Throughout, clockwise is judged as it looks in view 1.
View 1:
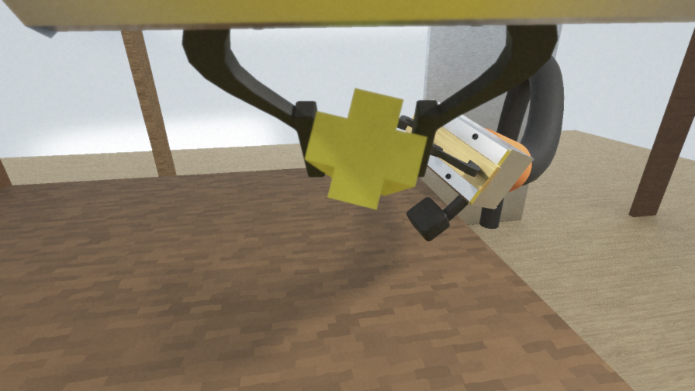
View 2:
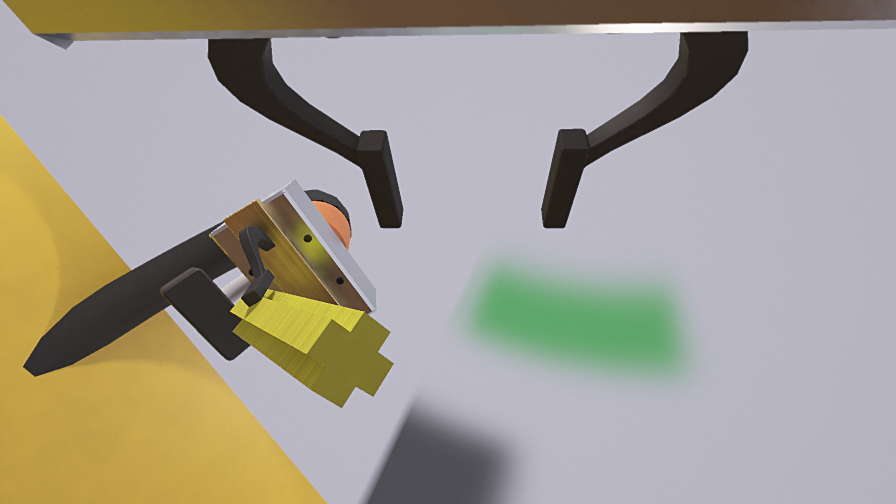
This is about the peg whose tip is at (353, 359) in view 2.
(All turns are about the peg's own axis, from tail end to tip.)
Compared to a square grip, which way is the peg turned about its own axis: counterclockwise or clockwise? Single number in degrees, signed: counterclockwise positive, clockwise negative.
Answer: -14
